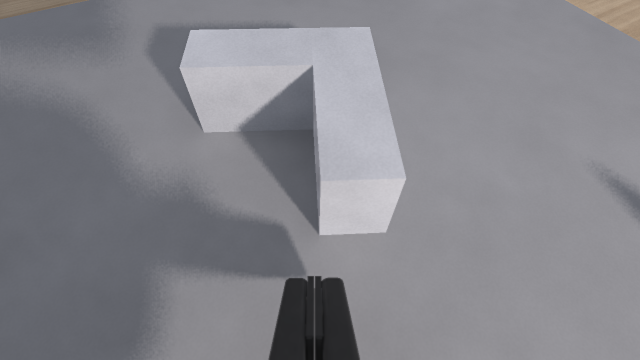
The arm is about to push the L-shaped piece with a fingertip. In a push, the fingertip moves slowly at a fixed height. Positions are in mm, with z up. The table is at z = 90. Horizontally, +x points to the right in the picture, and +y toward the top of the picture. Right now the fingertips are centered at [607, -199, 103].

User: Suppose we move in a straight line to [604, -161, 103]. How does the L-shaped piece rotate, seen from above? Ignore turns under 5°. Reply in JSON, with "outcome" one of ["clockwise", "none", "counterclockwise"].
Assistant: {"outcome": "none"}
